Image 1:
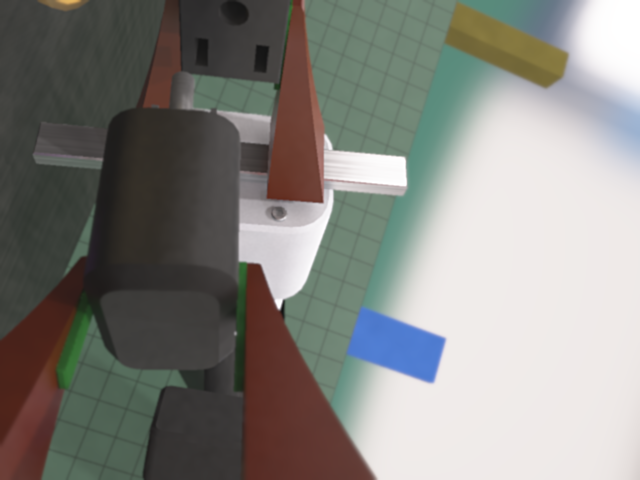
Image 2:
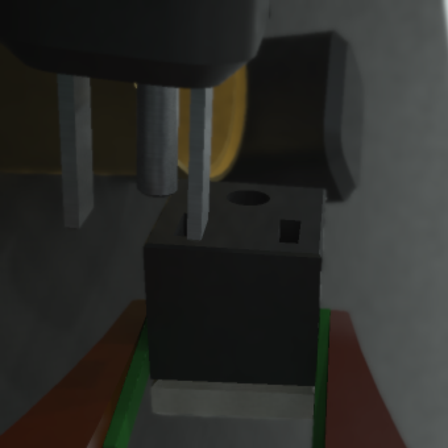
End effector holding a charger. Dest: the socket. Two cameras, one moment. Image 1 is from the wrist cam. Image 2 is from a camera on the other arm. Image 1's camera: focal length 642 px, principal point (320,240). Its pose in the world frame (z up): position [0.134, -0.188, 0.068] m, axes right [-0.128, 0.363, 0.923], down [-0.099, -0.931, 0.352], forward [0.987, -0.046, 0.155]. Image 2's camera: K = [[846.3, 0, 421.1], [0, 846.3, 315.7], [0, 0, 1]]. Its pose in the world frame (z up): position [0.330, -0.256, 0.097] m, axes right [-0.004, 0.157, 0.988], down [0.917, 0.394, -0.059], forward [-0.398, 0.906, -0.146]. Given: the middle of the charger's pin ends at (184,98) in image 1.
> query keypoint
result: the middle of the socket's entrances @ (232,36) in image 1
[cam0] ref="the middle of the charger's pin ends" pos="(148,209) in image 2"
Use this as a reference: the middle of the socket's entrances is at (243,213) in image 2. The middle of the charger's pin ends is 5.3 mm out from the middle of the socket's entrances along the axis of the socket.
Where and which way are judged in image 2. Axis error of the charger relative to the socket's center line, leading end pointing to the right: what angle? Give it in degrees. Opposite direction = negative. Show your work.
Leading end at (148,209)
20 mm back along its center line: (148,32)
If it were straight, that would be at (138,32)
The difference has a component of 9.5 px to the right
At about 9.95 px/mm, that's 9.5 / 9.95 = 1.0 mm
Its rear end leans asin(1.0 / 20) = 3° that way, so its leading end points to the left
Answer: -3
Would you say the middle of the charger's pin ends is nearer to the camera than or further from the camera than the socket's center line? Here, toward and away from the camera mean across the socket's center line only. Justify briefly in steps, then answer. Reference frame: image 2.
Image 2: leading end at (148,209), socket at (243,213)
Image 1: leading end at (184,98), socket at (232,36)
Let g be the gap along the axis, d the offset away from image 2's camera, and s the offset to the right in image 2
s ≈ -11.6 mm
In image 2 it looks 0.1 mm out along the axis: 0.93 g + 0.37 d + 0.02 s = 0.1
In image 1 it looks 14.3 mm out along the axis: 0.65 g - 0.75 d - 0.15 s = 14.3
Solving: g = 5.2 mm, d = -12.2 mm
Answer: nearer
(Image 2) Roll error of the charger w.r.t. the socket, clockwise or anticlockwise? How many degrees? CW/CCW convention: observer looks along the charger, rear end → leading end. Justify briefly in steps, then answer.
Across its leading end, its midline runs from (84,202) to (210,215)
Matched to the socket, that would run from (84,202) to (210,216)
So it's rolled about 1° anticlockwise
Answer: anticlockwise, 1 degree
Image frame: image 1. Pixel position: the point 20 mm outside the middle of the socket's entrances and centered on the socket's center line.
(225,107)
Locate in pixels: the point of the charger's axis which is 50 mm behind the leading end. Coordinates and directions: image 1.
(168,302)
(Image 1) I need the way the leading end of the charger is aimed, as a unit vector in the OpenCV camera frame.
[-0.06, -0.84, 0.54]
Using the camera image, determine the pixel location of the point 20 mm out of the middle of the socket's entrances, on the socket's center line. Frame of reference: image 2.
(244,62)
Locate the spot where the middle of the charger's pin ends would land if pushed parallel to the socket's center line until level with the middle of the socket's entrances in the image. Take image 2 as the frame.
(150,251)
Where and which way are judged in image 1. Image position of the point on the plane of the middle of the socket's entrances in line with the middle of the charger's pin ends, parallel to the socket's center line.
(186,81)
